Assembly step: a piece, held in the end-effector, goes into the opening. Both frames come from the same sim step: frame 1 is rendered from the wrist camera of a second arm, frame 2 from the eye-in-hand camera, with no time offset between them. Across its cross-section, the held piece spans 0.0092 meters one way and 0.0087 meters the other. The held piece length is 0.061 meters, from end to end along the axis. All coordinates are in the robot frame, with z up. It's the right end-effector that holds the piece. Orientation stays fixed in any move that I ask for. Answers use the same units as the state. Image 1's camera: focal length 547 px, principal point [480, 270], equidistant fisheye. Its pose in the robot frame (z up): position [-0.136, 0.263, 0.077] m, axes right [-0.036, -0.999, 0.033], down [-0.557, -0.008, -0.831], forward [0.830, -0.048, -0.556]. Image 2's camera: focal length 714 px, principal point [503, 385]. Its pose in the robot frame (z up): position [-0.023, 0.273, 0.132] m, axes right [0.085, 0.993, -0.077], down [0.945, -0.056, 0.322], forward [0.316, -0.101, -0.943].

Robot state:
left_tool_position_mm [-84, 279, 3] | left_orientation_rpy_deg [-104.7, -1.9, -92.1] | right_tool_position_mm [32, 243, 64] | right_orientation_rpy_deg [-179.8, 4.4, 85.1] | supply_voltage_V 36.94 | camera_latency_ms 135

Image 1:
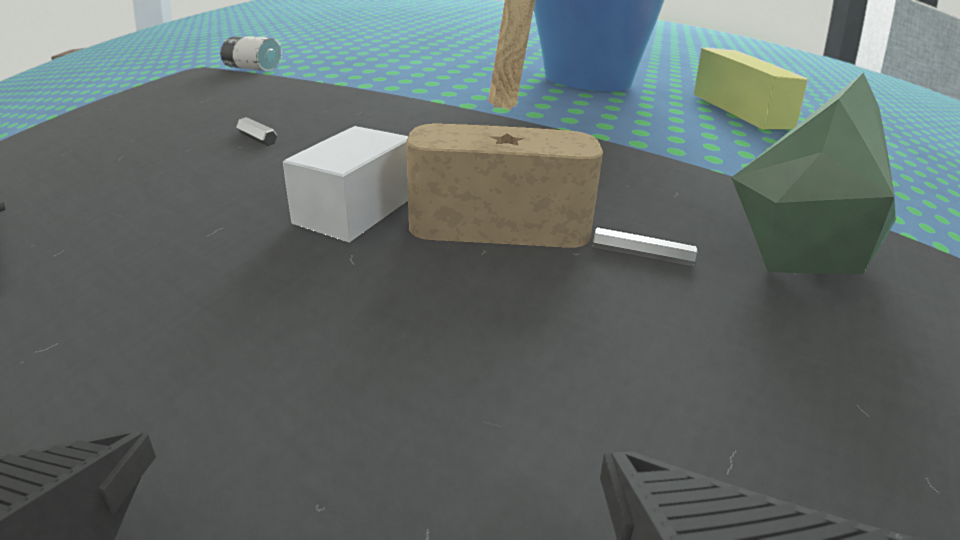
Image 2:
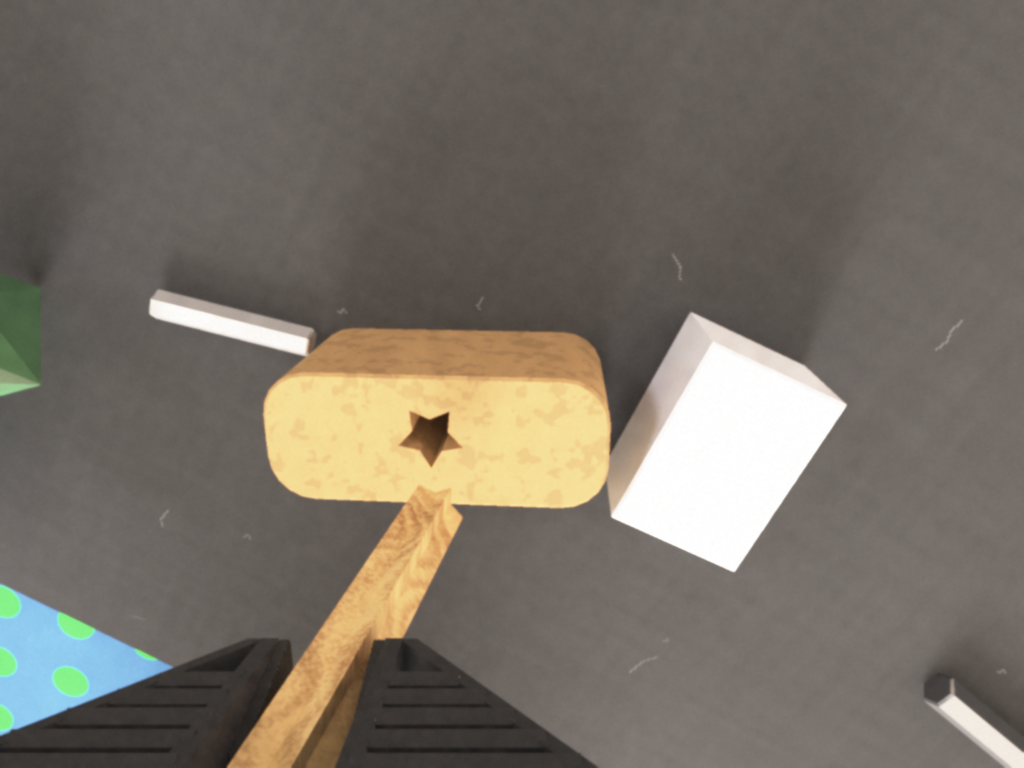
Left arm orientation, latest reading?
[-104.7, -1.9, -92.1]
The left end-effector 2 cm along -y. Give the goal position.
[-84, 259, 3]
